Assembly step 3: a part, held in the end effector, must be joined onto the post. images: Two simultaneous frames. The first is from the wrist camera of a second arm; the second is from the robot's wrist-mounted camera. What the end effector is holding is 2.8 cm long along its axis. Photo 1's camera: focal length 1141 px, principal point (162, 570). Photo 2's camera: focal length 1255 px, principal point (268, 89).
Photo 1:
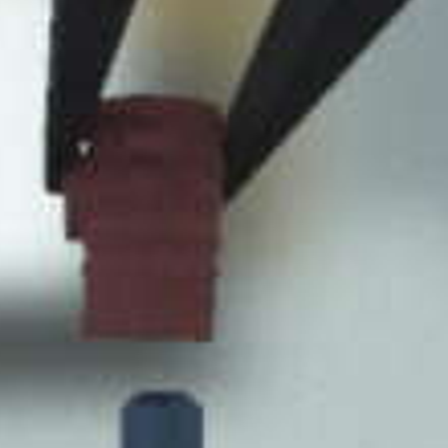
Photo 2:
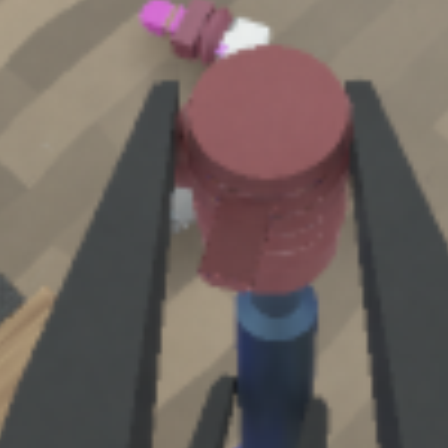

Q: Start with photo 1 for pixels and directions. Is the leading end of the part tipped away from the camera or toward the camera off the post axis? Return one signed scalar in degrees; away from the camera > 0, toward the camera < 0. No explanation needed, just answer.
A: 9.3
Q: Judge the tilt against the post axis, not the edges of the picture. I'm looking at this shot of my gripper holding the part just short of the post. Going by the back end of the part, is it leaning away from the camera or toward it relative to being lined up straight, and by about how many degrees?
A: Toward the camera, 9.3°
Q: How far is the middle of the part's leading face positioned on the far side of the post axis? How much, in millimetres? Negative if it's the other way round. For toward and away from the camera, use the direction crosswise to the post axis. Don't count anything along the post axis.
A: 4.1
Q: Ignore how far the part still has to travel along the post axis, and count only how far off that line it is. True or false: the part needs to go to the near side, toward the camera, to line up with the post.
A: True
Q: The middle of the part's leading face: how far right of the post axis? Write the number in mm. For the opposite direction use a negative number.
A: -1.8
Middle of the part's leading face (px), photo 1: (147, 339)
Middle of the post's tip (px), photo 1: (162, 393)
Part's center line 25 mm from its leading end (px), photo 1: (153, 137)
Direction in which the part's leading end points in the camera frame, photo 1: [-0.03, 0.98, 0.20]
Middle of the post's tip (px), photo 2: (276, 295)
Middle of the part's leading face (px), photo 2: (270, 232)
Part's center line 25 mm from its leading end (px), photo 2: (268, 126)
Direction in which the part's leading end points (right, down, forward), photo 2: [0.01, 0.55, 0.83]
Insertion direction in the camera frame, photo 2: [0.00, 0.68, 0.73]
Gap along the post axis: 7.5 mm
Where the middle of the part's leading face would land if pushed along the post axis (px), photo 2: (270, 266)
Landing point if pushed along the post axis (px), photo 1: (148, 397)
